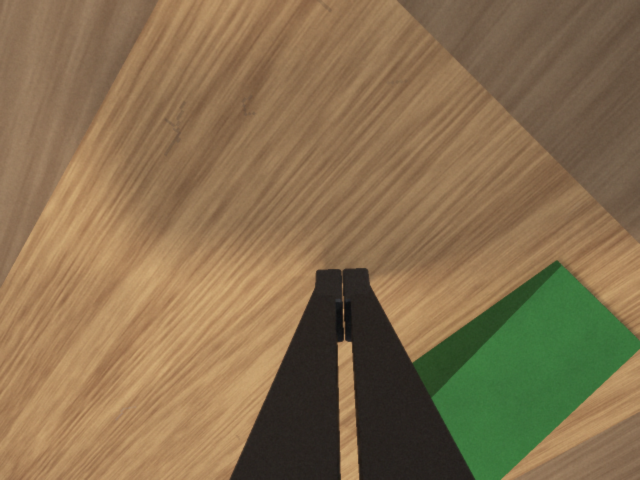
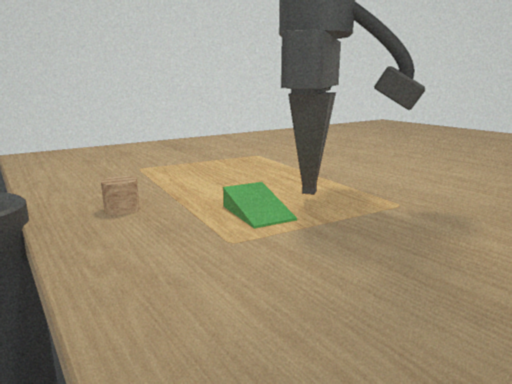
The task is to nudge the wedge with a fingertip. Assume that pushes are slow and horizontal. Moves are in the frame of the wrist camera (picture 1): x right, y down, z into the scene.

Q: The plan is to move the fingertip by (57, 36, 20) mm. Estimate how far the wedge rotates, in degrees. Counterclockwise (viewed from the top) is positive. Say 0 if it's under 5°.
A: -26
